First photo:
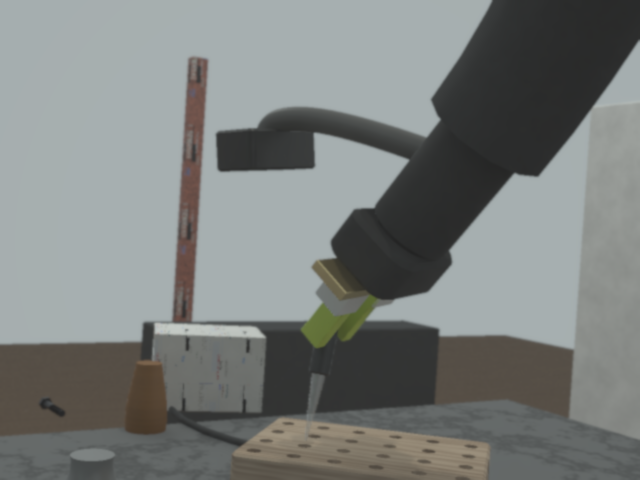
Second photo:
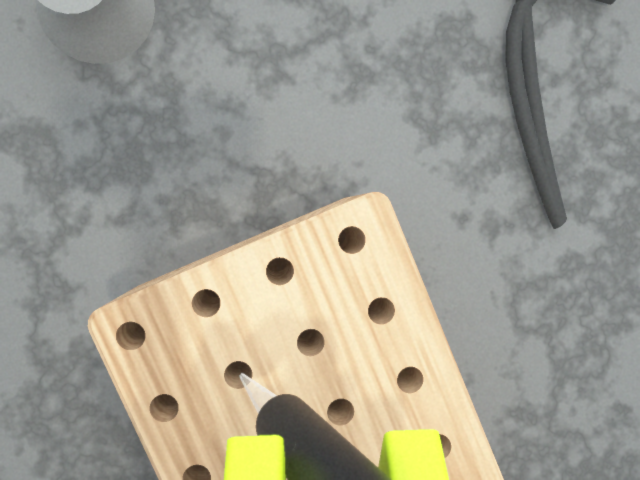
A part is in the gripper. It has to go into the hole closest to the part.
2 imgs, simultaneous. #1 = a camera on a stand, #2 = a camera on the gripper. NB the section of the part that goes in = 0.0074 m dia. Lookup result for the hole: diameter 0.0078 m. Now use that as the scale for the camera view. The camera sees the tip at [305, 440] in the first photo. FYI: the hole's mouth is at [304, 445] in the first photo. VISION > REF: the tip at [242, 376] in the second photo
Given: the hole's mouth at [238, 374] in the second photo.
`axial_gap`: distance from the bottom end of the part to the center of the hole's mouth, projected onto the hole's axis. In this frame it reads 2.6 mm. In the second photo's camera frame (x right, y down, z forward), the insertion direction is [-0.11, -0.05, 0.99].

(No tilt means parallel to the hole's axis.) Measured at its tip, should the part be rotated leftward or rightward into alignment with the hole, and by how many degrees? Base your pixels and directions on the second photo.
Rightward, 14.8°
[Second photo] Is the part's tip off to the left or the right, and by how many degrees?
The left, 14.8°
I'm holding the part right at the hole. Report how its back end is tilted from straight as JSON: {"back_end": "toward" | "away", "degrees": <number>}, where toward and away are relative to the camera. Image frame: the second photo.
{"back_end": "toward", "degrees": 3.5}
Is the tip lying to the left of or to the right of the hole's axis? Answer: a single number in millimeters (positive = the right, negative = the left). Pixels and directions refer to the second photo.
1
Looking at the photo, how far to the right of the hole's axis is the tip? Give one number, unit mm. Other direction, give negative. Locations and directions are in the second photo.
1
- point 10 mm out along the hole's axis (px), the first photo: [305, 427]
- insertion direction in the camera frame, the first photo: [-0.06, 1.00, 0.02]
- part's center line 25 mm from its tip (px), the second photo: [267, 404]
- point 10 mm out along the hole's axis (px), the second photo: [236, 386]
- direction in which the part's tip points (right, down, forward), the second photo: [-0.36, -0.02, 0.93]
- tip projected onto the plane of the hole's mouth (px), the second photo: [242, 373]
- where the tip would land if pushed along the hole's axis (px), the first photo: [305, 445]
